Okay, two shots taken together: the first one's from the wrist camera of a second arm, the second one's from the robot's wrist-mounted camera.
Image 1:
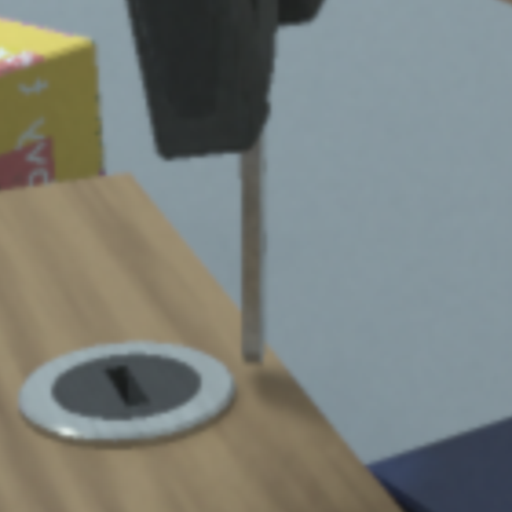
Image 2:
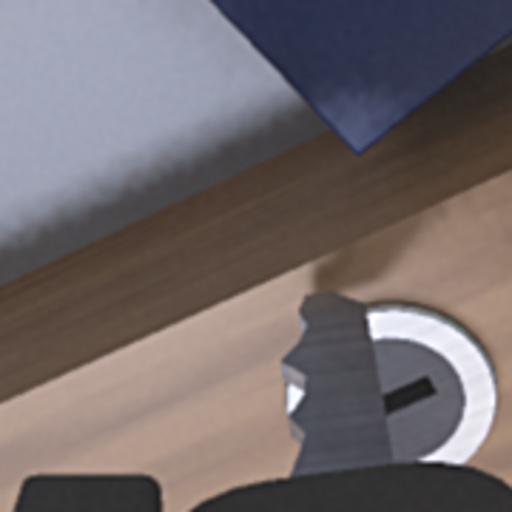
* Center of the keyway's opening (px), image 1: x=126, y=386
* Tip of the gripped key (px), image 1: x=254, y=357
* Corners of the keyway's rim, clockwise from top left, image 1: x=103, y=369, x=126, y=365, x=150, y=403, x=126, y=407
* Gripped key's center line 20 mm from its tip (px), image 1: x=254, y=172
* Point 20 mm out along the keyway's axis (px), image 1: x=113, y=190
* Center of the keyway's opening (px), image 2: x=391, y=402
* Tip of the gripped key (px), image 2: x=319, y=301
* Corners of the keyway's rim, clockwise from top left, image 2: x=344, y=411, x=427, y=374, x=438, y=393, x=355, y=429
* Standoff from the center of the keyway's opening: 0.3 mm
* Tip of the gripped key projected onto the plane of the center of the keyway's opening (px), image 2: x=319, y=299
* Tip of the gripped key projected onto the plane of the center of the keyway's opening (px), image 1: x=254, y=359

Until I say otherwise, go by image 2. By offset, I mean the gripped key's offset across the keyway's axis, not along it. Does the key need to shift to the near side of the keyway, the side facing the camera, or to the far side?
far

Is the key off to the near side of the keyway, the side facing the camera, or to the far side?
near

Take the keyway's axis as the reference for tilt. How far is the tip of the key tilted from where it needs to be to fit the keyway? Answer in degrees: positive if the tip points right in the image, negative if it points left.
-5°

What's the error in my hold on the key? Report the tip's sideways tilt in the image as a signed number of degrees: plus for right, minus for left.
-5°

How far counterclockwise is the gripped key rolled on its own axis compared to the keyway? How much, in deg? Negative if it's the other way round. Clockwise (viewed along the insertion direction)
-22

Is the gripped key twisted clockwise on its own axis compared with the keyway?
Yes

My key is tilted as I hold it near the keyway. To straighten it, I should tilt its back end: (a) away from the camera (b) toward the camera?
a
